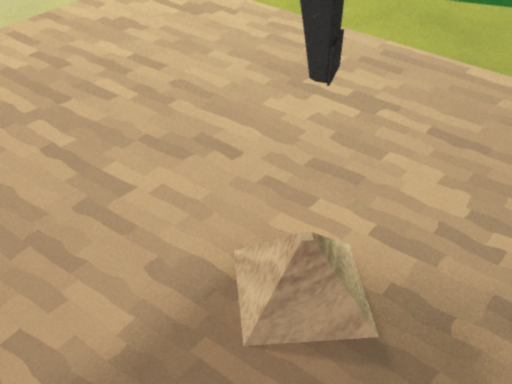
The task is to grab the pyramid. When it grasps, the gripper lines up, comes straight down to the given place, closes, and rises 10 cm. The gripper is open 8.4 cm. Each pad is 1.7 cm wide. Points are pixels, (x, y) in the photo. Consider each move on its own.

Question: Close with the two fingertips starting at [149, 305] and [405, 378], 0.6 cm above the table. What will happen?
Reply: It slips out of the fingers as they lift.

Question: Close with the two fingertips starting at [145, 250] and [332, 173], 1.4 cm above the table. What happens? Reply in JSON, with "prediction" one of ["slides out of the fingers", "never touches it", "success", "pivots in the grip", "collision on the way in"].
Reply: {"prediction": "never touches it"}
